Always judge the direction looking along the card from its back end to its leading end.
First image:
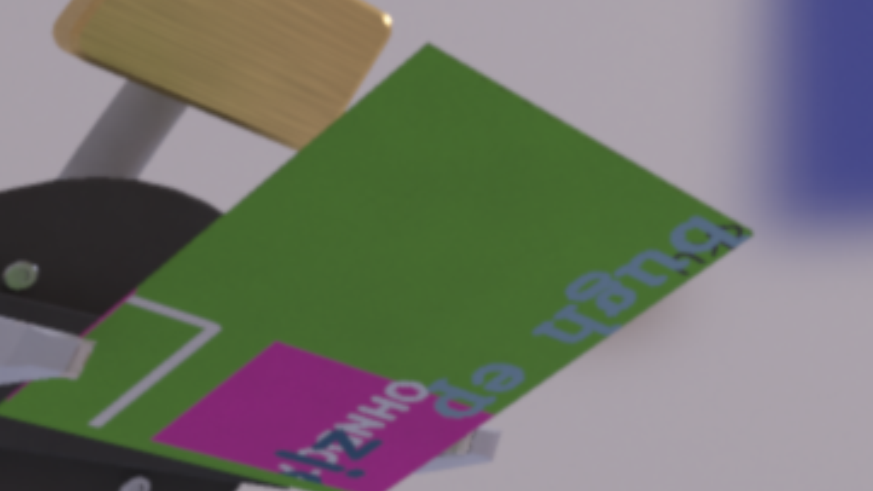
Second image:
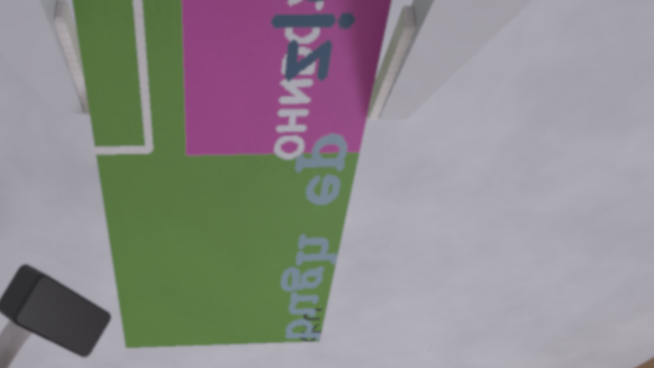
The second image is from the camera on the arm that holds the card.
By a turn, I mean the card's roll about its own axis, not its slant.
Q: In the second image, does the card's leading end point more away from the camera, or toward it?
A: away
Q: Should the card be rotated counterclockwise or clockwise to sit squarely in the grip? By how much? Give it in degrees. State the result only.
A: clockwise, 5°
